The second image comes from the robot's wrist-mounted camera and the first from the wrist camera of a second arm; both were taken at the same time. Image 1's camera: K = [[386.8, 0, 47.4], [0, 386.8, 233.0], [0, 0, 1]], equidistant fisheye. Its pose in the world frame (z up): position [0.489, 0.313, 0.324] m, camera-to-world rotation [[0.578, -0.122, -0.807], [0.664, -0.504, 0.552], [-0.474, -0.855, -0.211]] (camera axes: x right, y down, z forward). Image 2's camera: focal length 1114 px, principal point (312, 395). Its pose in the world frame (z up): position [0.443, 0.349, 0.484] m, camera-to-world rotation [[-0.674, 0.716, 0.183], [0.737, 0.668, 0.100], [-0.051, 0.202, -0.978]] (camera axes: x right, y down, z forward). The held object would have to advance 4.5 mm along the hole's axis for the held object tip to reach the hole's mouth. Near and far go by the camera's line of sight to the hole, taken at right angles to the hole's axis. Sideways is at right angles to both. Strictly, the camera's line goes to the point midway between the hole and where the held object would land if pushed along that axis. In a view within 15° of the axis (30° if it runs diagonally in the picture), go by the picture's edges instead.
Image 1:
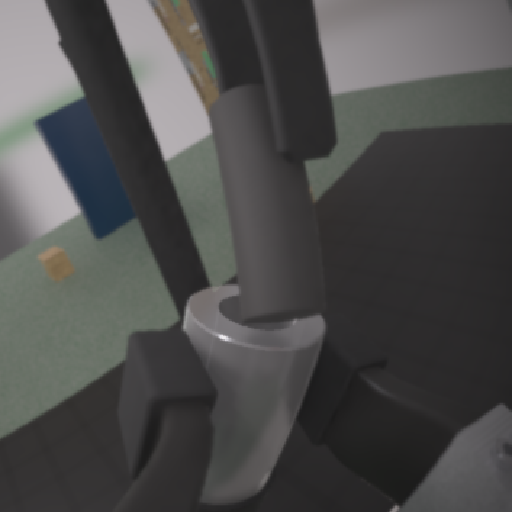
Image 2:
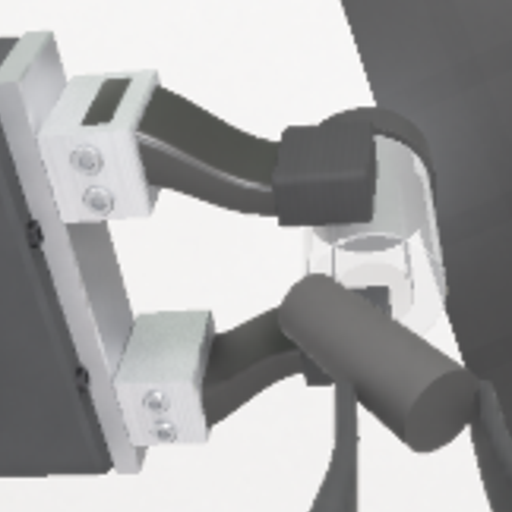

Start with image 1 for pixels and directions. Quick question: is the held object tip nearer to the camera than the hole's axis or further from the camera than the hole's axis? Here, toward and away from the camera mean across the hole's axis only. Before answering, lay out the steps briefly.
Image 1: tip at (284, 317), hole at (257, 311)
Image 2: tip at (308, 305), hole at (373, 296)
Let g be the gap along the axis, d the offset away from image 1's camera, and s the offset to the right in image 1
s ≈ 4.7 mm
In image 1 it looks -0.1 mm out along the axis: 0.92 g + 0.39 d - 0.01 s = -0.1
In image 2 it looks -11.6 mm across the axis (right is positive): 0.83 d - 0.56 s = -11.6
Solving: g = 4.5 mm, d = -10.8 mm
Final answer: nearer

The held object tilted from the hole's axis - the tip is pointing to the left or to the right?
right

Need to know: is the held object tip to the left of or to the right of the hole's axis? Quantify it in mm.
4.7 mm right

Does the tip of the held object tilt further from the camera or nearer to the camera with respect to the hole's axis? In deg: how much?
31 degrees nearer

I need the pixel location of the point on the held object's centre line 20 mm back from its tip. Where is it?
(267, 194)

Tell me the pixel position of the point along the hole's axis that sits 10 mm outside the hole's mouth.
(267, 258)

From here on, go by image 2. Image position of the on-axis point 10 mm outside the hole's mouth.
(376, 328)

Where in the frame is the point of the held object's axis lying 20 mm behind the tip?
(377, 360)

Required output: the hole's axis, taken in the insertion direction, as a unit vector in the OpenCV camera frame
[0.00, -0.64, 0.77]

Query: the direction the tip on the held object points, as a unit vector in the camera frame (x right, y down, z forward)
[-0.57, -0.51, 0.64]

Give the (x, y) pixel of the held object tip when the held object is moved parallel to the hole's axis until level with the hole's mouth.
(308, 291)

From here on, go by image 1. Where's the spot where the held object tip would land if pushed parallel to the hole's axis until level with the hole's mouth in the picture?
(277, 343)
